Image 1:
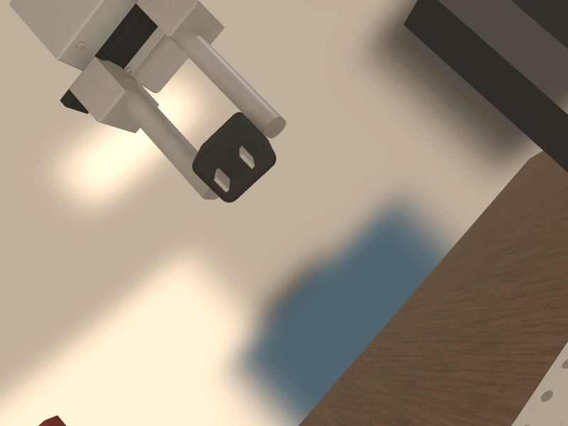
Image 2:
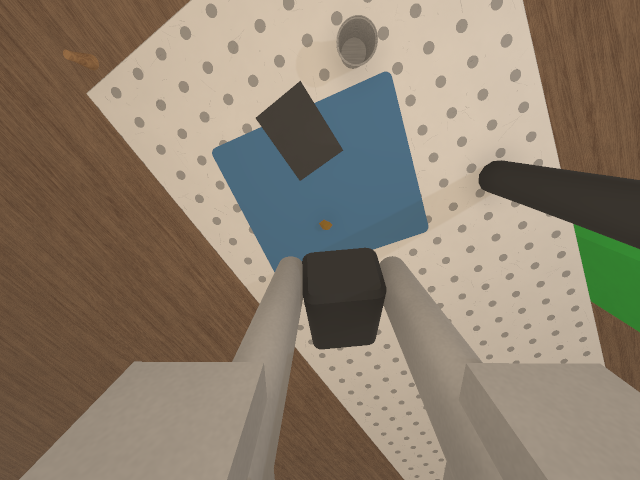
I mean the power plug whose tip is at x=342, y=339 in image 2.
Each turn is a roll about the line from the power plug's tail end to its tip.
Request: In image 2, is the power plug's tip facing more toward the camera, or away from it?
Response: away

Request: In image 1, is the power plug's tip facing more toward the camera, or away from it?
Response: toward

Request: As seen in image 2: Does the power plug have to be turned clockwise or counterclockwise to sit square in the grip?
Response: clockwise

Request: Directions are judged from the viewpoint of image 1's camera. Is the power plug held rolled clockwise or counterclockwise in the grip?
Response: clockwise

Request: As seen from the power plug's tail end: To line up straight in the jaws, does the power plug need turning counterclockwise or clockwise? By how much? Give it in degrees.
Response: clockwise, 4 deg
